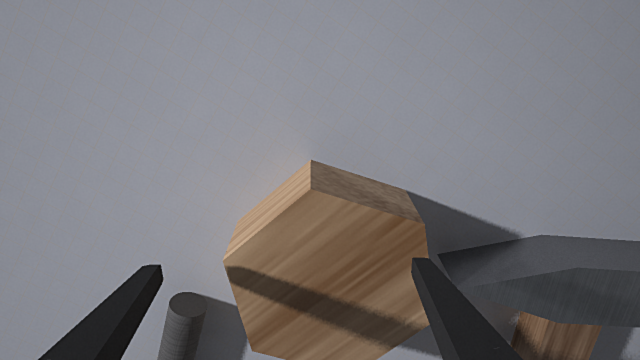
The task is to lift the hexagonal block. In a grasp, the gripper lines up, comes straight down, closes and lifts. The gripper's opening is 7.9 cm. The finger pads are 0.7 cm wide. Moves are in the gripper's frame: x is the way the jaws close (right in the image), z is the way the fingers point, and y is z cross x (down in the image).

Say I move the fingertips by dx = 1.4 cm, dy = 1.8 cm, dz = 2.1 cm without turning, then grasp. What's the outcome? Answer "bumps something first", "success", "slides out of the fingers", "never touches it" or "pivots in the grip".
success

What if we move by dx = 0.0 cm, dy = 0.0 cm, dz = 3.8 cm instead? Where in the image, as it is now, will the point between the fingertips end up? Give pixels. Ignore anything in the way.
[292, 216]

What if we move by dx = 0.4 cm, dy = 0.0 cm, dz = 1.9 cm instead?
[300, 239]

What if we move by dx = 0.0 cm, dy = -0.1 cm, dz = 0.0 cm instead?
[287, 266]

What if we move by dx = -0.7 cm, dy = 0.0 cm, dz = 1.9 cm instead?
[270, 240]
